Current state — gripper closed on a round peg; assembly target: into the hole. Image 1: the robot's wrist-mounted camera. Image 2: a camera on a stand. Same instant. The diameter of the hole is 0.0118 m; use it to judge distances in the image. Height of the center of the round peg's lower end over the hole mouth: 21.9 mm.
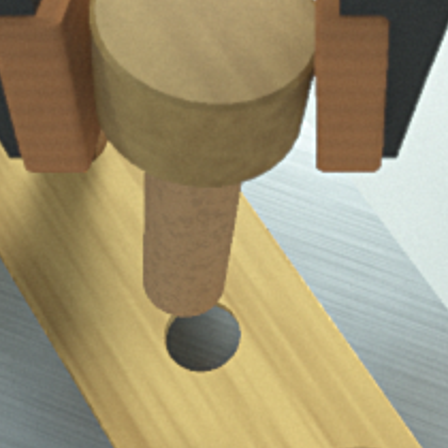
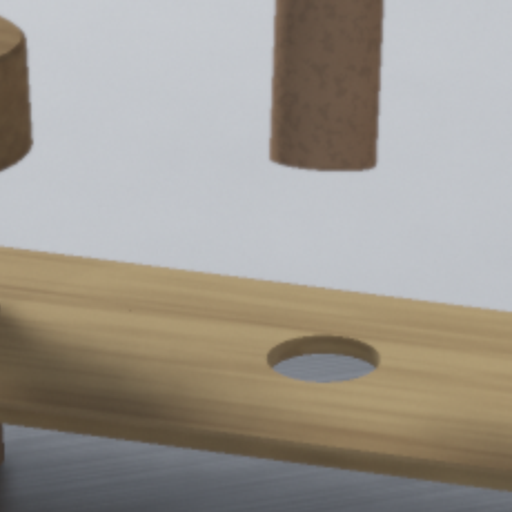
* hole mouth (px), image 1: (202, 335)
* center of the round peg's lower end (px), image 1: (184, 280)
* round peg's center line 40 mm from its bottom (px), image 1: (203, 74)
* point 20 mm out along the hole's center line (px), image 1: (185, 284)
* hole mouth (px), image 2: (323, 358)
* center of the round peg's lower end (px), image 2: (323, 162)
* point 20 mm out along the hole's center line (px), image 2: (321, 178)
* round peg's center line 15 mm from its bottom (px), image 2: (329, 12)
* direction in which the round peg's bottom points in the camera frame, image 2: [-0.09, 0.95, 0.30]
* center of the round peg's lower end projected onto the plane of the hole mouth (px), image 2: (325, 358)
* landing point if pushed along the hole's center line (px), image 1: (202, 336)

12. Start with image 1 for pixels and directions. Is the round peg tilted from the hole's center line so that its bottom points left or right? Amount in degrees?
left, 11.5°

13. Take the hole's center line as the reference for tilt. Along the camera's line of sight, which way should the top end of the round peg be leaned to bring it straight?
Toward the camera

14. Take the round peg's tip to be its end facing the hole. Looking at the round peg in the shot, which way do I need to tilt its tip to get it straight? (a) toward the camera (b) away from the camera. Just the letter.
b

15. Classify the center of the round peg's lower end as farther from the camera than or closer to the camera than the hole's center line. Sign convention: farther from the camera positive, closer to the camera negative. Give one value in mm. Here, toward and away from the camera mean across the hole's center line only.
-0.2
